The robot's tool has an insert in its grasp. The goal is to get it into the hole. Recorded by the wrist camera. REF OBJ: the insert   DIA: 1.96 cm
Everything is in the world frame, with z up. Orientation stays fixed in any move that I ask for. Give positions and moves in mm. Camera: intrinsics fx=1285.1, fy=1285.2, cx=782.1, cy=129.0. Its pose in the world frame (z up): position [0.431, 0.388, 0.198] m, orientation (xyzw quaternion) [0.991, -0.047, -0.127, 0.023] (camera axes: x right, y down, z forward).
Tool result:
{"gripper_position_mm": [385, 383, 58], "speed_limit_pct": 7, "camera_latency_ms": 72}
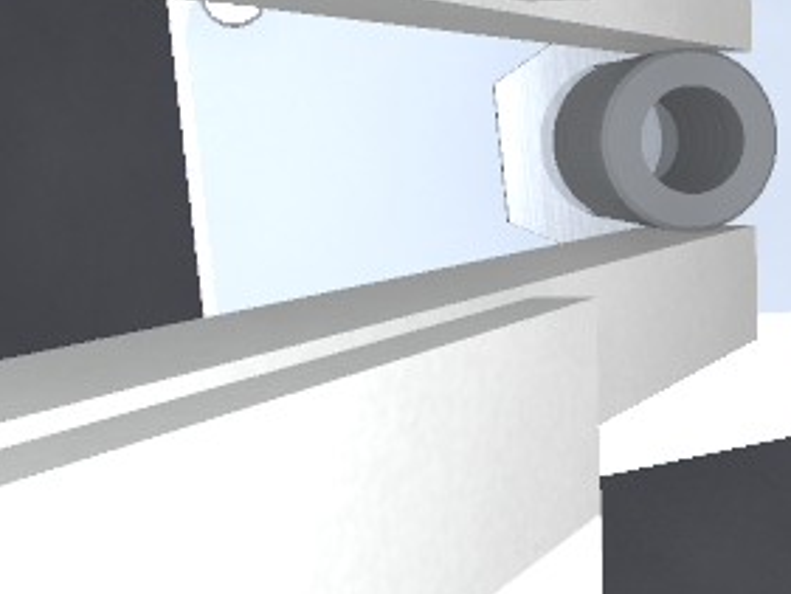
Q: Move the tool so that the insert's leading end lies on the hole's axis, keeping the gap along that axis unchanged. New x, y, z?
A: [385, 383, 58]
